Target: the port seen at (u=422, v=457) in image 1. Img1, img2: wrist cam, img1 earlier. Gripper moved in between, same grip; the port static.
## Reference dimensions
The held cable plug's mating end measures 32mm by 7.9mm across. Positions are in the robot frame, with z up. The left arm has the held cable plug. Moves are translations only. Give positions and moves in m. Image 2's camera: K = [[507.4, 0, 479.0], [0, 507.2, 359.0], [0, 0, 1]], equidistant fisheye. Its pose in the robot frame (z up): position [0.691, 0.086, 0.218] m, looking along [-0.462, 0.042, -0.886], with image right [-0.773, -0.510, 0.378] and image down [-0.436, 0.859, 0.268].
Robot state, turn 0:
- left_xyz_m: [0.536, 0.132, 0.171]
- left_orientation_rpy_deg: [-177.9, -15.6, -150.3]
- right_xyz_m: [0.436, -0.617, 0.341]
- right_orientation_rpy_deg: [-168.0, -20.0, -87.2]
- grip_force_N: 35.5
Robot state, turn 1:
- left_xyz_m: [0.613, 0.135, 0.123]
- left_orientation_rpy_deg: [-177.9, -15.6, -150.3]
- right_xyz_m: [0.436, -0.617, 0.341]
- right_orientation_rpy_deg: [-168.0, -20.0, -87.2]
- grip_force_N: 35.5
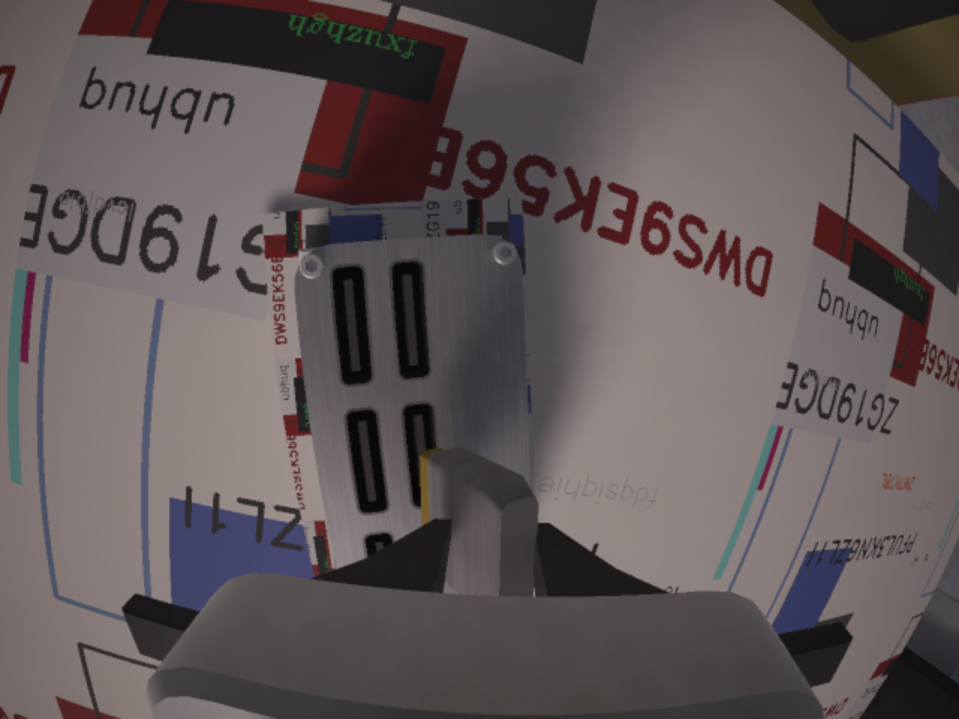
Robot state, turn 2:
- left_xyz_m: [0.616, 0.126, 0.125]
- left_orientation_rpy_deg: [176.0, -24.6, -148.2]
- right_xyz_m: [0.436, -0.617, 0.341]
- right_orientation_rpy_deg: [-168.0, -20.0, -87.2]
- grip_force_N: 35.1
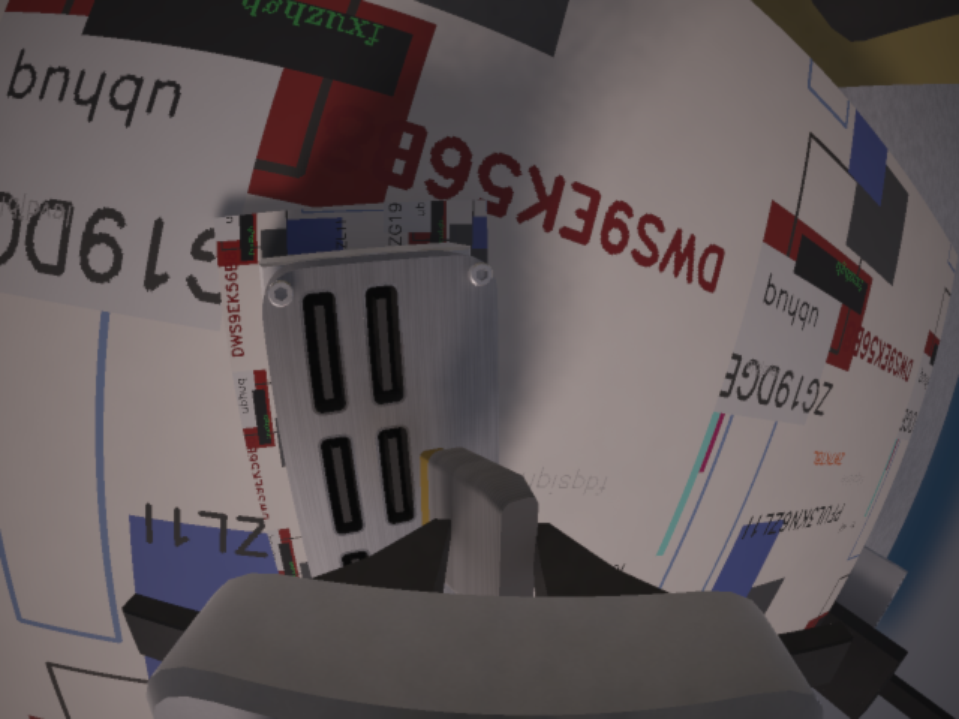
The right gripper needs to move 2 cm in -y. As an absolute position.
[0.436, -0.637, 0.341]

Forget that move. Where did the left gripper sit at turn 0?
[0.536, 0.132, 0.171]
